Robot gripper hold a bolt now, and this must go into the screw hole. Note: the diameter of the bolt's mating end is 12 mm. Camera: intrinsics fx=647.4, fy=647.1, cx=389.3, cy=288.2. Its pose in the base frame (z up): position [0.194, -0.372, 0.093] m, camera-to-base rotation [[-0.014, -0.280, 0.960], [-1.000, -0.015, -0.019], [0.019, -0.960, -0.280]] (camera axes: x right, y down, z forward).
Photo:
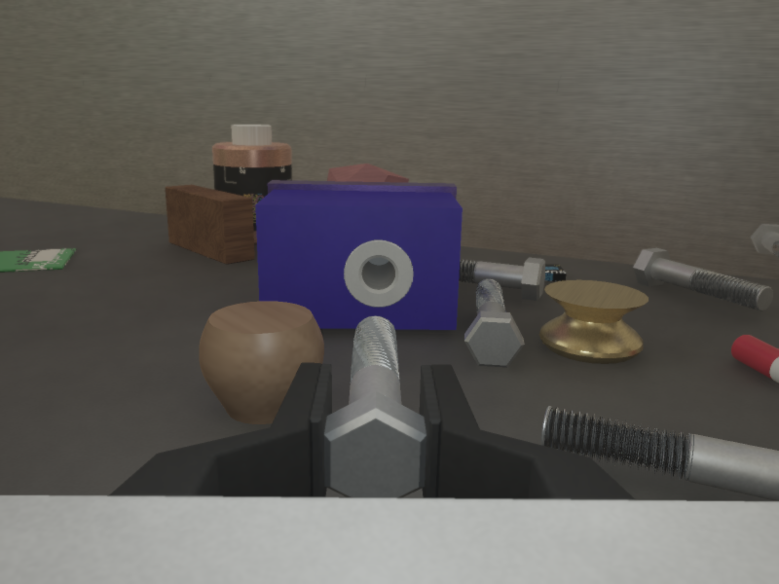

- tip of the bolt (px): (375, 334)
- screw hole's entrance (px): (378, 274)
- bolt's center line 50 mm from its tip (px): (375, 417)
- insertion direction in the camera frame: [-0.01, -0.28, 0.96]
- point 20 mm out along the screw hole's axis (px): (378, 288)
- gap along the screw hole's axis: 75.5 mm
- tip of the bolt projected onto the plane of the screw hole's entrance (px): (376, 268)

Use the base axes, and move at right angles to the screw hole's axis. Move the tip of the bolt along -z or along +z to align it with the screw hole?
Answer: -z

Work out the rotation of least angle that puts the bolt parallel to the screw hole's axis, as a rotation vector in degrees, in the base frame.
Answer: [0, 0, 0]

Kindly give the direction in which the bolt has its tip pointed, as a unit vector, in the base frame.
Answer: [1.00, 0.01, 0.00]

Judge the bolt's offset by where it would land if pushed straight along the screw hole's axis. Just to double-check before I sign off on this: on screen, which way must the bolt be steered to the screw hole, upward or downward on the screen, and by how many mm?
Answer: Downward, 2.5 mm

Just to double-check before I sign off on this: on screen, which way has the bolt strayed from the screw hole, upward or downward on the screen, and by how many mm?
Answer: Upward, 2.5 mm

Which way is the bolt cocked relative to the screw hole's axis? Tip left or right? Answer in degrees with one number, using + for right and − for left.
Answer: 0
